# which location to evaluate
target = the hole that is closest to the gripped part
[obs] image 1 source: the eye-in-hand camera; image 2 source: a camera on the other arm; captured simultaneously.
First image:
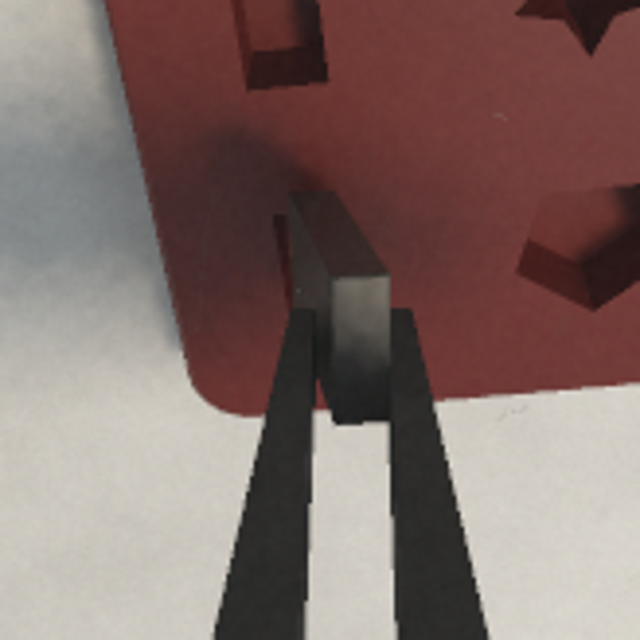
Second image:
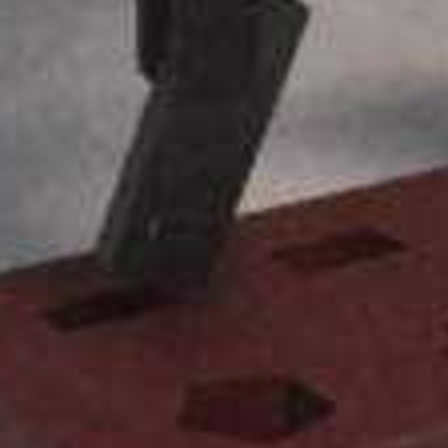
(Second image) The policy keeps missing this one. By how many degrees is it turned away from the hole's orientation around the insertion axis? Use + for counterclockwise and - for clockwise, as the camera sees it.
-6°
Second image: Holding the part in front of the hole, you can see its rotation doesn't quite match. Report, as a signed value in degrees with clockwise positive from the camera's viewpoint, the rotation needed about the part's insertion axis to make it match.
-6 degrees
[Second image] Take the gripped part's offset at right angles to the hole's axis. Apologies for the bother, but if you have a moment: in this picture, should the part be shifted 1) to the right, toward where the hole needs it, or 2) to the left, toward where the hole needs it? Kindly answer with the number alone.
2
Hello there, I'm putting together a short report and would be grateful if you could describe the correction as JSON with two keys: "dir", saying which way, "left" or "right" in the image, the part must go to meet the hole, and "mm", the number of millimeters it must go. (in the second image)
{"dir": "left", "mm": 5.2}
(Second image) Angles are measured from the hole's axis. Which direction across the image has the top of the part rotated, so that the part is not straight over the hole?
Right
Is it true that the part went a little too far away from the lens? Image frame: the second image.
Yes
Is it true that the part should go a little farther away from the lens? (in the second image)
No
